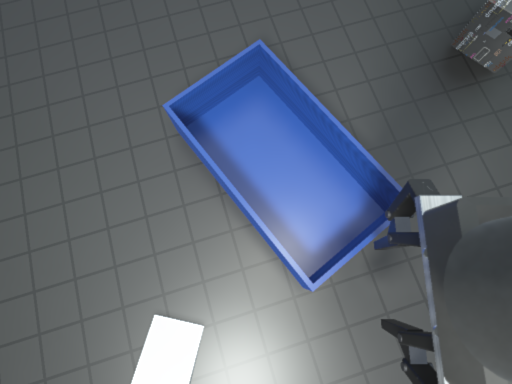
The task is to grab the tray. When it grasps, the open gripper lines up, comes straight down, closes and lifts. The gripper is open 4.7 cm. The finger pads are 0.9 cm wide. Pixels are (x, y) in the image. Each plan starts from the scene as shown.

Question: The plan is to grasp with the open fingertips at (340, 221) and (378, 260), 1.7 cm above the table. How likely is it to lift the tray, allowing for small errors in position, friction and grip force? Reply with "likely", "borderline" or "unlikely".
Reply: likely

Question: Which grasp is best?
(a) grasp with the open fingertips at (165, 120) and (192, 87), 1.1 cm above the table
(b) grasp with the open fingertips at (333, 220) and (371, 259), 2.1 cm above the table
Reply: (b)

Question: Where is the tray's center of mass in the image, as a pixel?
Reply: (280, 164)

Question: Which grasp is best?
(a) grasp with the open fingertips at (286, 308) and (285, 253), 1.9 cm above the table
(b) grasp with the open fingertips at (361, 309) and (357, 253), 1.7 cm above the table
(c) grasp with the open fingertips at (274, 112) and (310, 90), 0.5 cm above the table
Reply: (c)

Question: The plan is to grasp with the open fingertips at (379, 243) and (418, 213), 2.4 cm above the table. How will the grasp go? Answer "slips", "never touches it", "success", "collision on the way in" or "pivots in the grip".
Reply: never touches it

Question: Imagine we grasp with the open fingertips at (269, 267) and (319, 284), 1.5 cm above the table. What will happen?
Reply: It slips out as the fingers close.
